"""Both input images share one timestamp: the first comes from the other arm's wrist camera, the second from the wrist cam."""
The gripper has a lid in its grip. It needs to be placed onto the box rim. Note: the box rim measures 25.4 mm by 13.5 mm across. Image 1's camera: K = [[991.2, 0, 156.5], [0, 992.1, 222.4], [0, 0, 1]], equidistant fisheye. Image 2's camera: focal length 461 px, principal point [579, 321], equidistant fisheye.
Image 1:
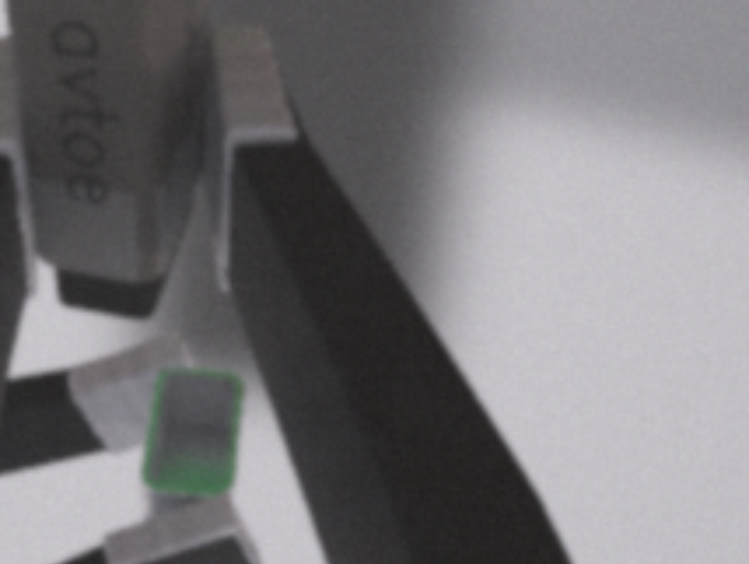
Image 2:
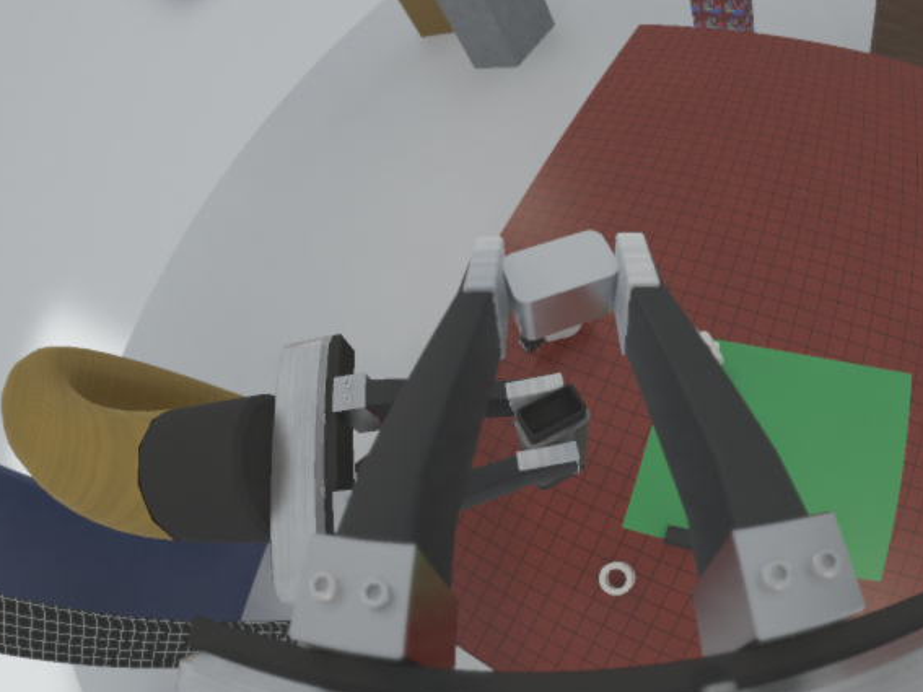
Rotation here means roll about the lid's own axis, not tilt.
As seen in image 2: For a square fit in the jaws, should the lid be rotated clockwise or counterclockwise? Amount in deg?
19.8° clockwise

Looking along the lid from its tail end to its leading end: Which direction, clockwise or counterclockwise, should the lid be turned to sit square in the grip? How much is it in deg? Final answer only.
19.8° clockwise
